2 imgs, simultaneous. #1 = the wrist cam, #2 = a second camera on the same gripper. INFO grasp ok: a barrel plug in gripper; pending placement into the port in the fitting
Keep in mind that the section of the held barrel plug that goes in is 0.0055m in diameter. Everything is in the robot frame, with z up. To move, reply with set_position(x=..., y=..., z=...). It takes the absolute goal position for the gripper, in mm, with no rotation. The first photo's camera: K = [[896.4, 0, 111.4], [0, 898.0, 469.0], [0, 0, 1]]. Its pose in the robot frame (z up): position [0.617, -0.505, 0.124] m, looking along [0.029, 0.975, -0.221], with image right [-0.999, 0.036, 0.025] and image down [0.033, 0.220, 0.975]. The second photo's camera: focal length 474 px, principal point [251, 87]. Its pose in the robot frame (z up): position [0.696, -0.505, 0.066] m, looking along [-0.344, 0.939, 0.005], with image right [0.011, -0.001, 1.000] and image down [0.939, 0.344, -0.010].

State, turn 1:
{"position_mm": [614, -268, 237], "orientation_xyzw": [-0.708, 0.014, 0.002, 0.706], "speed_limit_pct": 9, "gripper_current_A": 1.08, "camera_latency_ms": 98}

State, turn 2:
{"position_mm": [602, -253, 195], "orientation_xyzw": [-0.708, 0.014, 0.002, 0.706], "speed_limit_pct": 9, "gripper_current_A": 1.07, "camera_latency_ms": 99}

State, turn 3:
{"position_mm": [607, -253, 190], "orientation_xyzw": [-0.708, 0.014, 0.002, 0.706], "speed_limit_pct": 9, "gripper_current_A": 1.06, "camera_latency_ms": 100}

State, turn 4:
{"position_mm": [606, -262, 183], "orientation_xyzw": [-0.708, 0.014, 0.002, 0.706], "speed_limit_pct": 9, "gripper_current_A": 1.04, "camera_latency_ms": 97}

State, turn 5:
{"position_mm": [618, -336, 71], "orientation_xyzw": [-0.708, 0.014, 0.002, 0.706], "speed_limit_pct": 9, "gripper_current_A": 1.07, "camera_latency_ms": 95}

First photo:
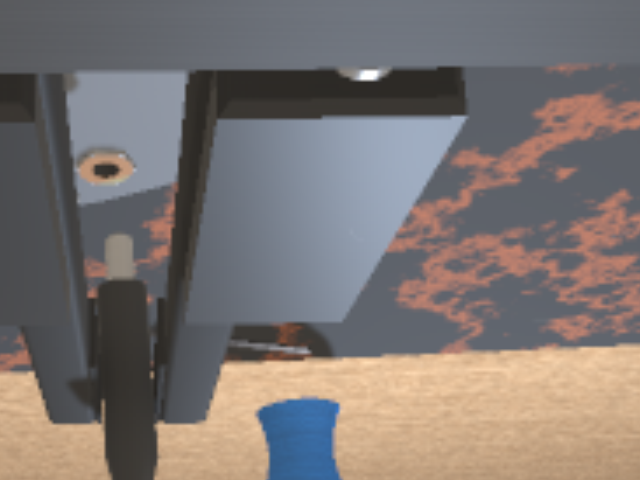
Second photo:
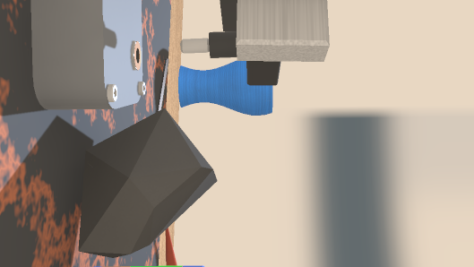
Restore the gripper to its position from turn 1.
set_position(x=614, y=-268, z=237)
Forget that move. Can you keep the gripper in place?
set_position(x=618, y=-336, z=71)
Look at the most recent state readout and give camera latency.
95 ms
